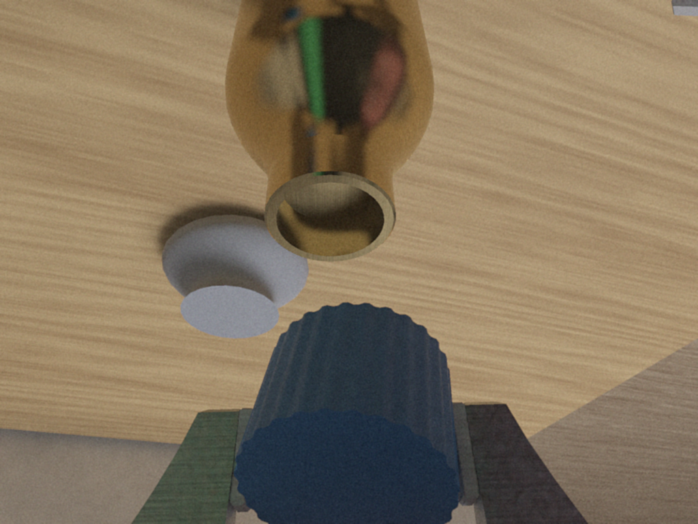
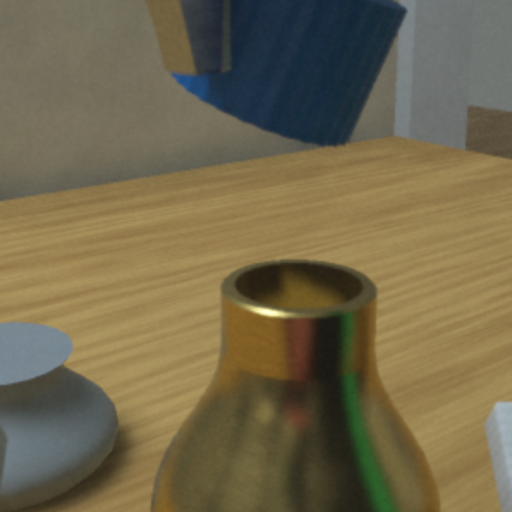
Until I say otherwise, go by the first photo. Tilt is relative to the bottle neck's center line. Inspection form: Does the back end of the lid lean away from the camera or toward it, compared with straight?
The back end leans 20.9° toward the camera.

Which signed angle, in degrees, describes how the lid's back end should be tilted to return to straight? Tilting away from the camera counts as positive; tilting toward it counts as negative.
+20.9°

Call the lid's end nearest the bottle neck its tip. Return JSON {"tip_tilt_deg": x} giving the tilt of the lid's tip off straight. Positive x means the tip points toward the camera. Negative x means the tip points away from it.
{"tip_tilt_deg": -20.9}

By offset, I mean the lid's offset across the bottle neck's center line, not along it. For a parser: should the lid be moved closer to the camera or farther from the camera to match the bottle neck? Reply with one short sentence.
It should be moved closer to the camera.

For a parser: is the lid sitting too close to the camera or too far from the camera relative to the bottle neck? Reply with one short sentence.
It is too far from the camera.

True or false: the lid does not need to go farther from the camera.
True

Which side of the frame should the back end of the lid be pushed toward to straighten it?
Right

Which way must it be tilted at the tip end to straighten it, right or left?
left

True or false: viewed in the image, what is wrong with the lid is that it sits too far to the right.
True
